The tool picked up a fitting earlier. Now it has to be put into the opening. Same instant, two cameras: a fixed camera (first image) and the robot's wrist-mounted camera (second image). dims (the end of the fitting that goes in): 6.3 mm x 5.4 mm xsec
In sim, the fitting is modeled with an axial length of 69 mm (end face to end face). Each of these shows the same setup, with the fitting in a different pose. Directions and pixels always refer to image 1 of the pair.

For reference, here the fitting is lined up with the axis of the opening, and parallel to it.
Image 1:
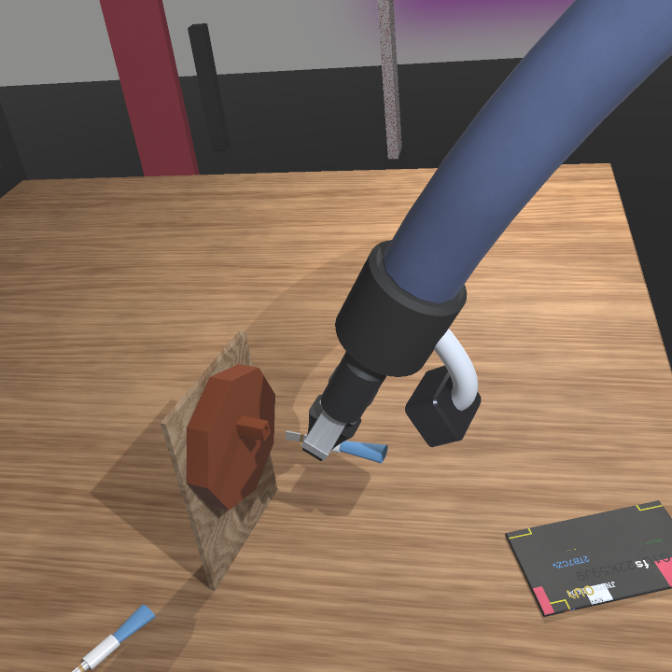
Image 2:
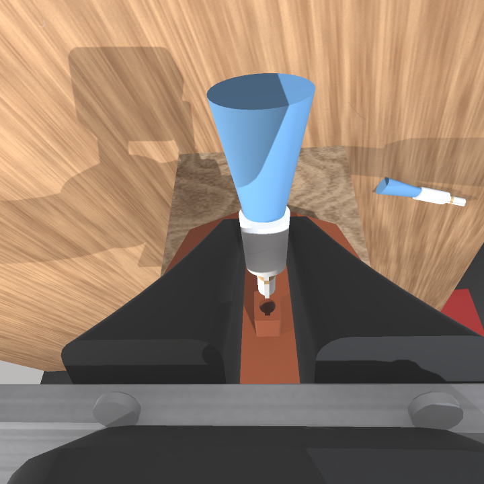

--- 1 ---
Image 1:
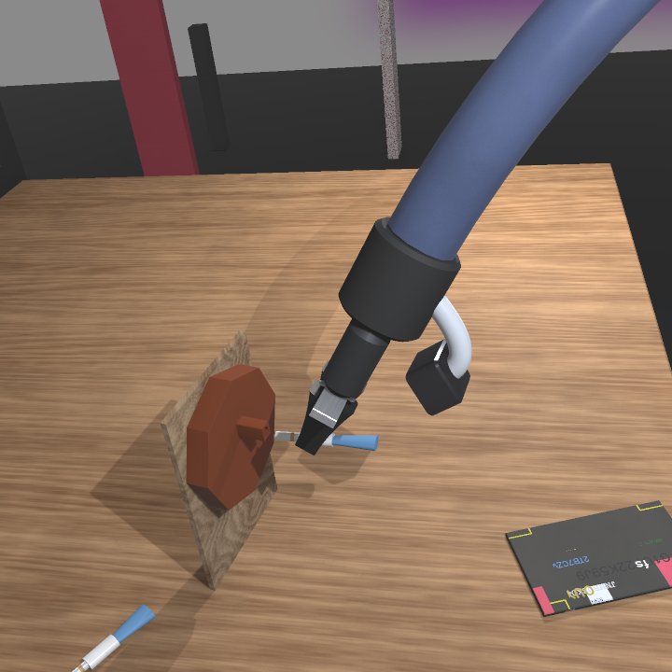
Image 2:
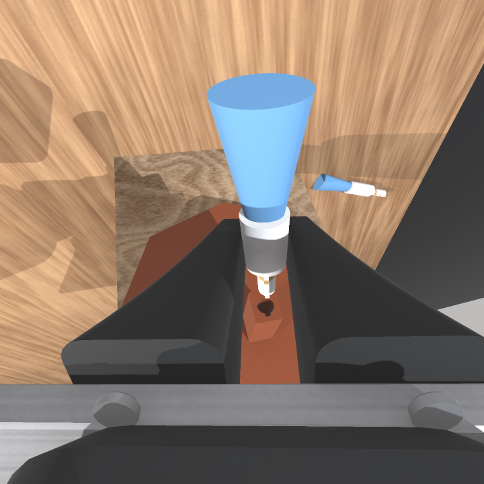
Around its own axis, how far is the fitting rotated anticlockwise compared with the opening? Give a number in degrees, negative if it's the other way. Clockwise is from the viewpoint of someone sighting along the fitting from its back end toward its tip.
-13
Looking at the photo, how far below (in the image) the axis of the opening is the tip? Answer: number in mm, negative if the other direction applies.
+2.1
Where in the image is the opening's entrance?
(266, 431)
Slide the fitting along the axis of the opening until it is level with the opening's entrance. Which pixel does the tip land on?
(266, 434)
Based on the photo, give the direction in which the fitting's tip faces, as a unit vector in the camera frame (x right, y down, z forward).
[-0.97, -0.04, 0.22]
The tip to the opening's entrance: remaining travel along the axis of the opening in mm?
6.9 mm

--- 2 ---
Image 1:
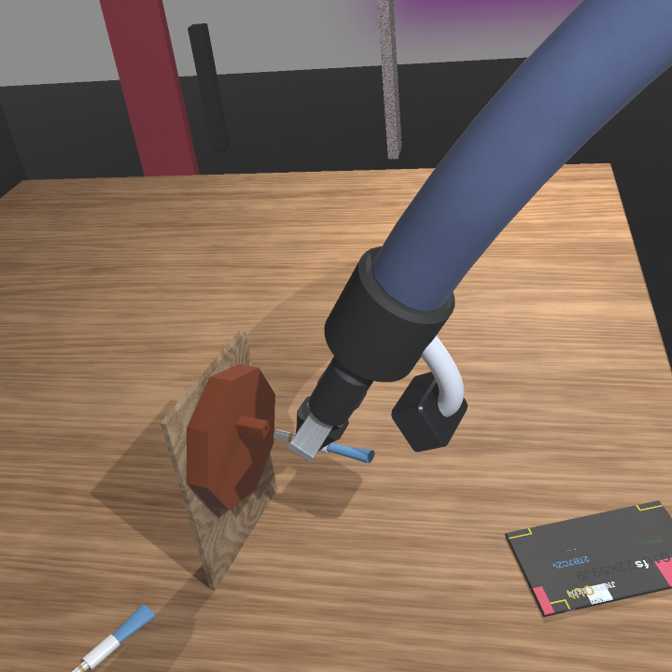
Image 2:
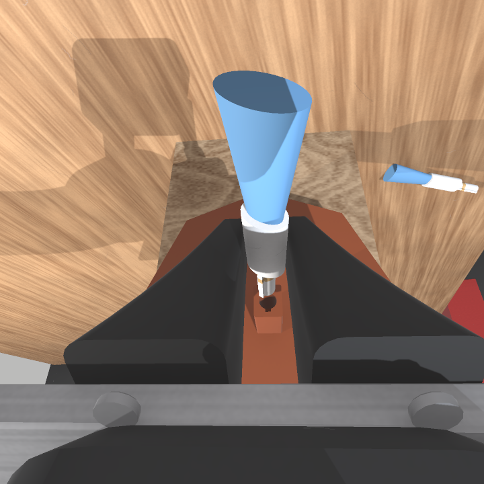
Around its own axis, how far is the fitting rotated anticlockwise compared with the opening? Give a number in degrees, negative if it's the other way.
-30
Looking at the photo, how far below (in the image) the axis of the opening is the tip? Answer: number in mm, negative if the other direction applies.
+1.2
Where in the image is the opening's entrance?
(266, 431)
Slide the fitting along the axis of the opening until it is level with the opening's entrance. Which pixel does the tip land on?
(266, 433)
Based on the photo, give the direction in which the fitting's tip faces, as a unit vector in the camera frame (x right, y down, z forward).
[-0.92, -0.16, 0.36]
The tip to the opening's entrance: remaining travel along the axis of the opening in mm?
6.4 mm

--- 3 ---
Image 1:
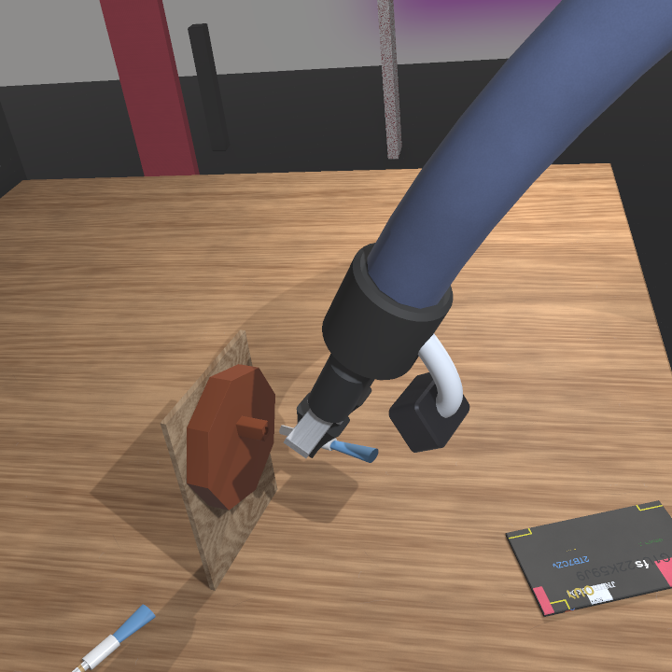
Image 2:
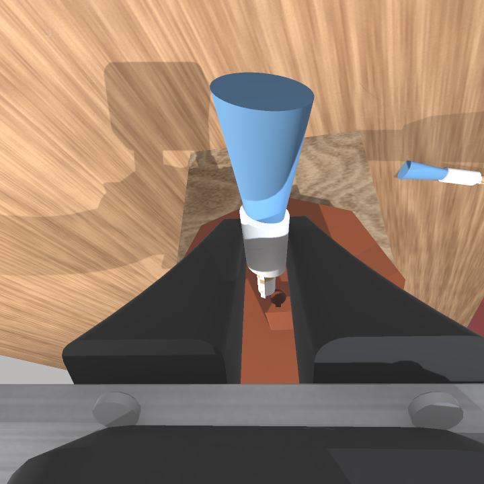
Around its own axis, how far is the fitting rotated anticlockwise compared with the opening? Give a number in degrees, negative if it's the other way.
-20
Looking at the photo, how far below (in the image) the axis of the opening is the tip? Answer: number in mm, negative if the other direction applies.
-2.6
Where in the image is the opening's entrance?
(266, 431)
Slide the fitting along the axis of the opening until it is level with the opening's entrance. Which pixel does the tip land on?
(267, 427)
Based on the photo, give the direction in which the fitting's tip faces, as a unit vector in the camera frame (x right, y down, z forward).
[-0.88, -0.19, 0.43]
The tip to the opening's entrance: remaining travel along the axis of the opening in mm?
10.2 mm

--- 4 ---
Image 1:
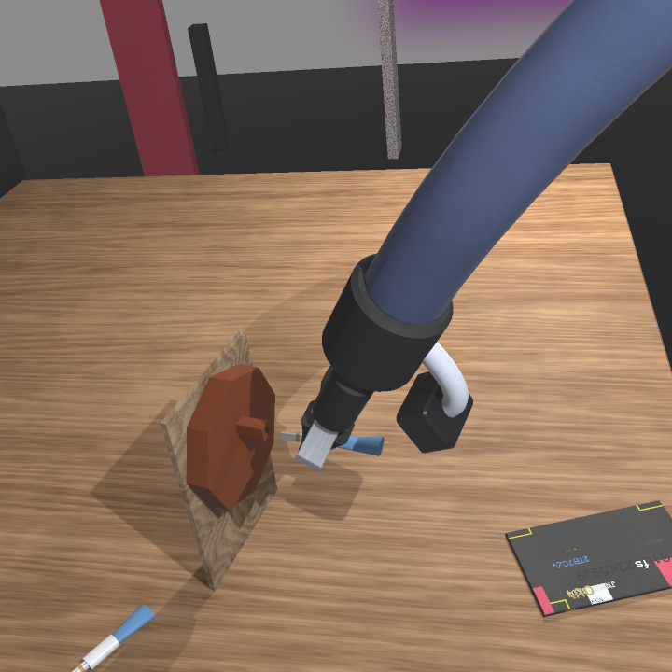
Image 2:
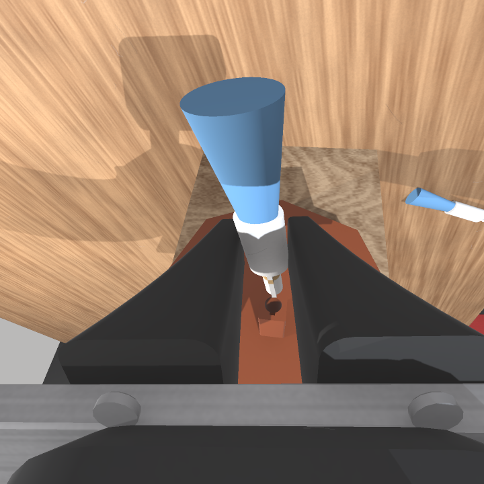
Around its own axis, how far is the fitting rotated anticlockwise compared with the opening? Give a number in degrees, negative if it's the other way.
+5
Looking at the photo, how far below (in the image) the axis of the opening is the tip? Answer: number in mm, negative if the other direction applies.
+1.2
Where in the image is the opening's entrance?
(266, 431)
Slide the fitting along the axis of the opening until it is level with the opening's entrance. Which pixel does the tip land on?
(266, 432)
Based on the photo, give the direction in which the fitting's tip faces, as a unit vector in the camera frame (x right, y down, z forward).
[-0.95, -0.06, 0.30]
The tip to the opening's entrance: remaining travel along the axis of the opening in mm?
11.6 mm
